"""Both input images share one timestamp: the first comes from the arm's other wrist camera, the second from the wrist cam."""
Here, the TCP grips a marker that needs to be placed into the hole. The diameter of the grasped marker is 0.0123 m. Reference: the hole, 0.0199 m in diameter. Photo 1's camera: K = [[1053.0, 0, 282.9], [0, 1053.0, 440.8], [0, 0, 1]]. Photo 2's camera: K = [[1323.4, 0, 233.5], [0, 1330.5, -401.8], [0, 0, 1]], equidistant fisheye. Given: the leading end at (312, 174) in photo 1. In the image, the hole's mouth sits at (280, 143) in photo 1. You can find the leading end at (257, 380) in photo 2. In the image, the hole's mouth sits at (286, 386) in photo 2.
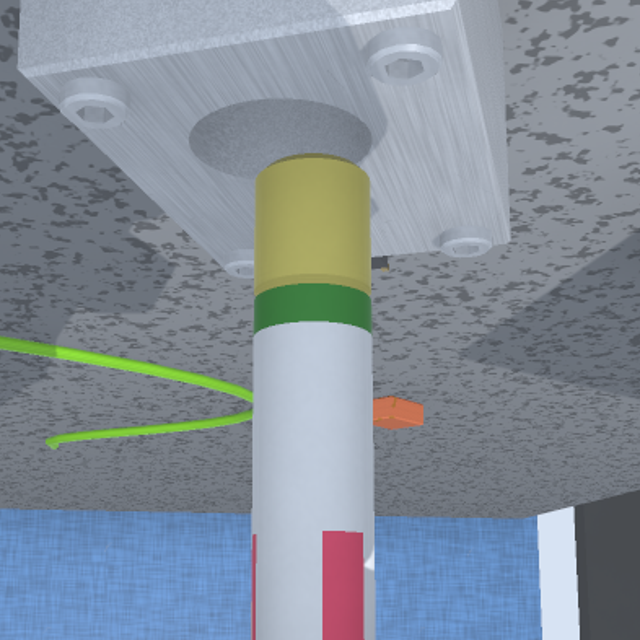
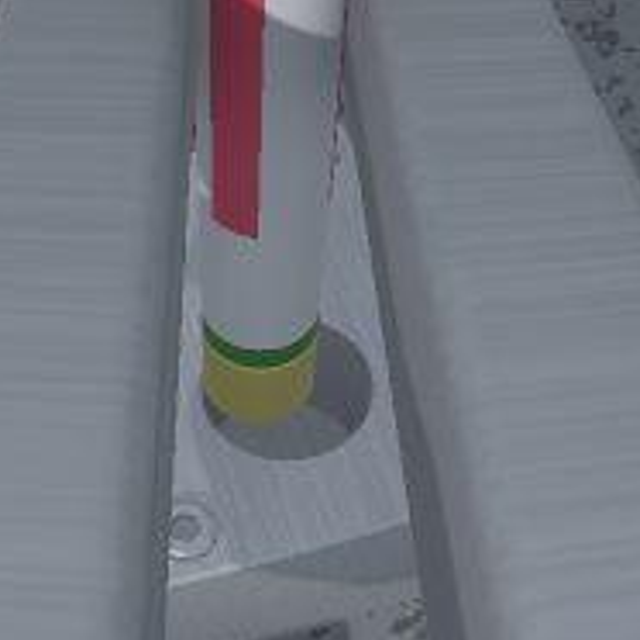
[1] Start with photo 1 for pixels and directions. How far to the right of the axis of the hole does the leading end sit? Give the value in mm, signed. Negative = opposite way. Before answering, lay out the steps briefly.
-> Leading end at (312, 174), hole at (280, 143)
Gap along the axis ≈ 4.2 mm
Pushed straight in, it lands at (312, 137)
Its miss has a component of 31.6 px right
Scale that way ≈ 9.27 px/mm
Offset = 31.6 / 9.27 = 3.4 mm
So: 3.4
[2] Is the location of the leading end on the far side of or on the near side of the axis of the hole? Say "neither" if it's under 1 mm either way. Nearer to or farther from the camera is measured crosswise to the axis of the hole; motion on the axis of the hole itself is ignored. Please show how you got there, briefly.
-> Photo 1: leading end at (312, 174), hole at (280, 143)
Photo 2: leading end at (257, 380), hole at (286, 386)
Let g be the gap along the axis, d the offset away from photo 1's camera, and s the offset to the right in photo 1
s ≈ 3.4 mm
In photo 1 it looks 3.2 mm out along the axis: 0.9 g + 0.44 d - 0.01 s = 3.2
In photo 2 it looks 0.5 mm out along the axis: 0.47 g + 0.88 d - 0.08 s = 0.5
Solving: g = 4.3 mm, d = -1.4 mm
So: near side
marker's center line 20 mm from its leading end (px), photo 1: (312, 356)
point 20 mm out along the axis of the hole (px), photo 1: (280, 321)
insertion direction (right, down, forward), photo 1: [0.00, -0.98, 0.17]
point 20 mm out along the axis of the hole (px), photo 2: (292, 299)
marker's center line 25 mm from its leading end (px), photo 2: (262, 264)
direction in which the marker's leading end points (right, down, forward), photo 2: [0.00, 0.88, 0.47]
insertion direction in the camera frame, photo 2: [0.00, 0.88, 0.47]
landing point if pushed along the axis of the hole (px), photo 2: (257, 397)
